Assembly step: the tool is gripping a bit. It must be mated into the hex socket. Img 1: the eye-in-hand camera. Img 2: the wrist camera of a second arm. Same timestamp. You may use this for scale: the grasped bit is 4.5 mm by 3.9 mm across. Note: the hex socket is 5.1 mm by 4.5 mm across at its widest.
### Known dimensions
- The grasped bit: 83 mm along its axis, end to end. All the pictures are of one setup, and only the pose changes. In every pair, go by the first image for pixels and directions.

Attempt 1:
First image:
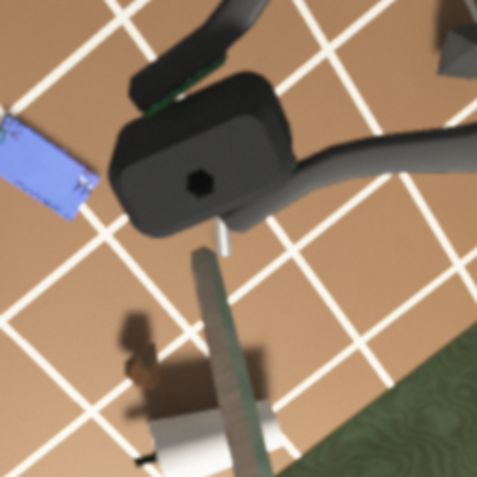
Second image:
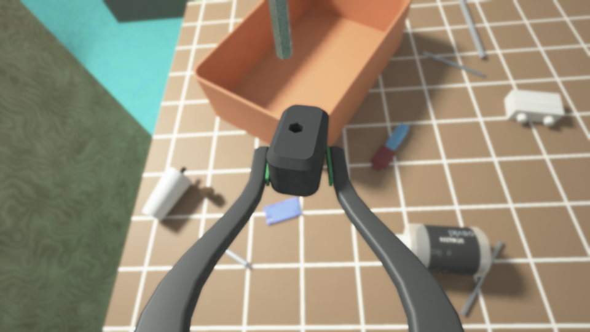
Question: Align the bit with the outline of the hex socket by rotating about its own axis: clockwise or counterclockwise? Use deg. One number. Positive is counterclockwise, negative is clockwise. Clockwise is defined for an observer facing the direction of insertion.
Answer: 0
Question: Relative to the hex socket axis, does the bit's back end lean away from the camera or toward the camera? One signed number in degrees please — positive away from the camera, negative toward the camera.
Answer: -3
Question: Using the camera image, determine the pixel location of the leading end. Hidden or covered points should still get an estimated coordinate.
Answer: [203, 258]
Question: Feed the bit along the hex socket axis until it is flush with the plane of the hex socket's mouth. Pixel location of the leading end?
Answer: [208, 193]

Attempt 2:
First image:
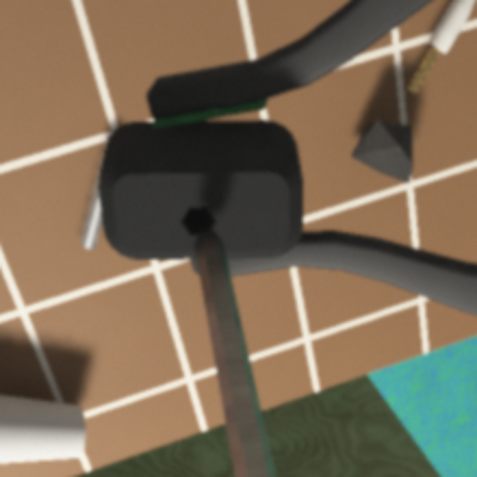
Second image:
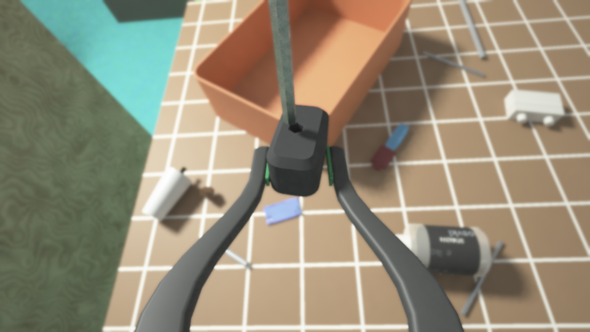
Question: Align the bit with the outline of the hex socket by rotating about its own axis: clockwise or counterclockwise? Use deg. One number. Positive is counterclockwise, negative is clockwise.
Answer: -1
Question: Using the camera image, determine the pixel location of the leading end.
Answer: [208, 242]
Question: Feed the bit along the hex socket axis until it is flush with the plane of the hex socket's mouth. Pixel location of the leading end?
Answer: [208, 231]

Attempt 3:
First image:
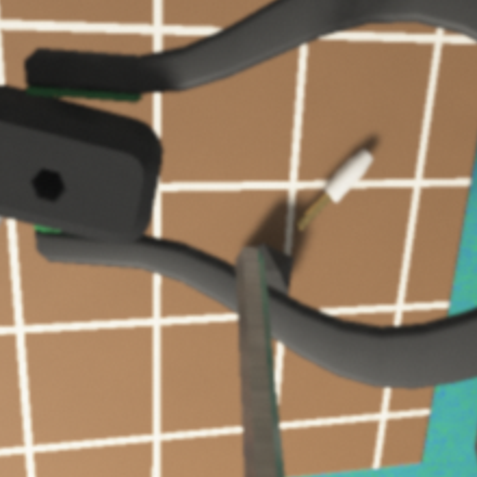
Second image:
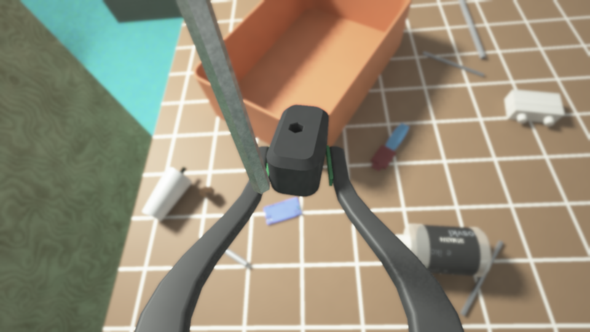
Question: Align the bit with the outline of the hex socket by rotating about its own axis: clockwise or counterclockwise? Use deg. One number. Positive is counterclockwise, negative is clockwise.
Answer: -12
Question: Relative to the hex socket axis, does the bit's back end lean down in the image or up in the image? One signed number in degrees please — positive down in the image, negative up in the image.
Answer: 6
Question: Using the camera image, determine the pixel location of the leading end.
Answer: [249, 258]
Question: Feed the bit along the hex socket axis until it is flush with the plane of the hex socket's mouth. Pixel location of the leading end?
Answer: [248, 244]

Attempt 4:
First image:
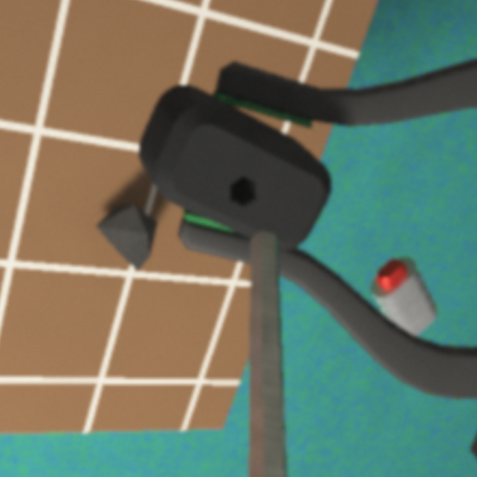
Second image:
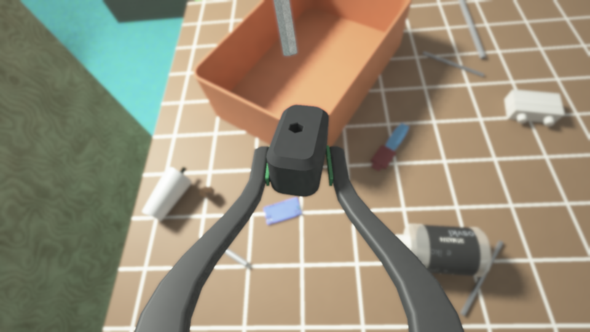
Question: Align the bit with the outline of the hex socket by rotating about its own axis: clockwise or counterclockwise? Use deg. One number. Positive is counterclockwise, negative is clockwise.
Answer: -13
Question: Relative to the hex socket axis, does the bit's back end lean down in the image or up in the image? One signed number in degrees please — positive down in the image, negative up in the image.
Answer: 3
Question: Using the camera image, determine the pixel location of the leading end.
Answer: [264, 243]
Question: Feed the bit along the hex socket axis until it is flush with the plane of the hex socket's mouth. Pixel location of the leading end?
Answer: [223, 191]

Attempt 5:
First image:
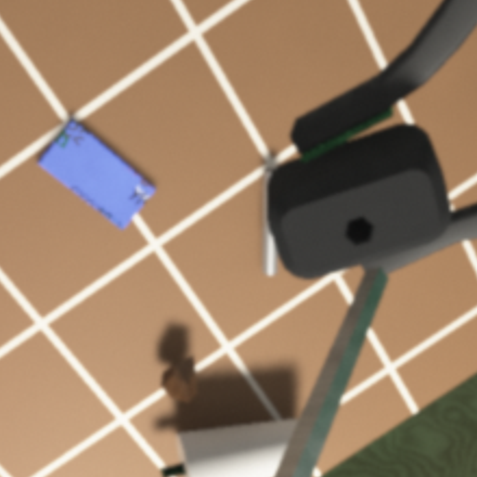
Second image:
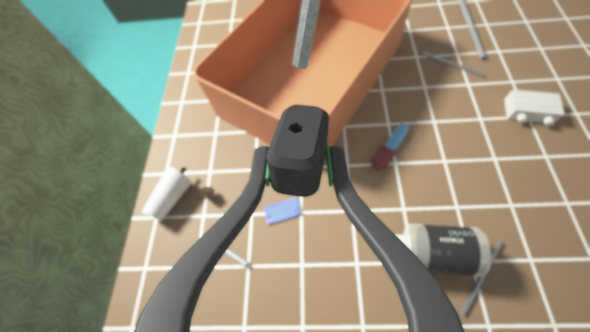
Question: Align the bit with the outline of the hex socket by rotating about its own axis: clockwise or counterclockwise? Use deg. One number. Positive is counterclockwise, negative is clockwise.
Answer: 5
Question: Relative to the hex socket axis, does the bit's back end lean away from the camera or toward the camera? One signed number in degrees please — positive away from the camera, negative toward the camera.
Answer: -8
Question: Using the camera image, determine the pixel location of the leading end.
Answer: [375, 279]
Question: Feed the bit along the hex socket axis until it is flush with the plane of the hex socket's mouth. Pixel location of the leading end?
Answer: [363, 218]

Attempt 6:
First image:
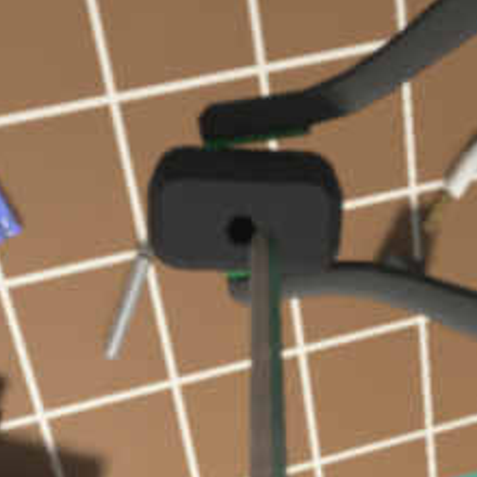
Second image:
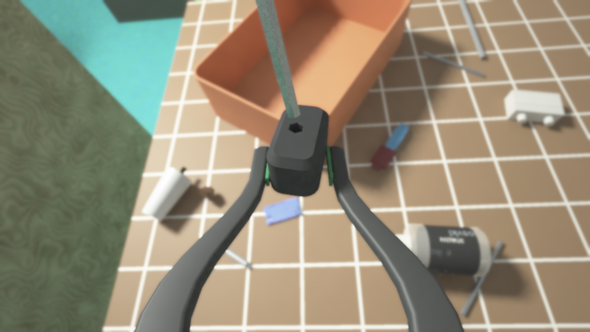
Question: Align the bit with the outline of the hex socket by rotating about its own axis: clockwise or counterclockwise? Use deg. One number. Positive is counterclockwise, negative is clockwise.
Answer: -22
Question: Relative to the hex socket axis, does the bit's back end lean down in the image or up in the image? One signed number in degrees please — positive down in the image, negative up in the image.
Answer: 10
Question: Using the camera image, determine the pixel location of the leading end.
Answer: [264, 243]
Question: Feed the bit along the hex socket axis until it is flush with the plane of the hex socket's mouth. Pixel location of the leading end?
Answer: [263, 230]
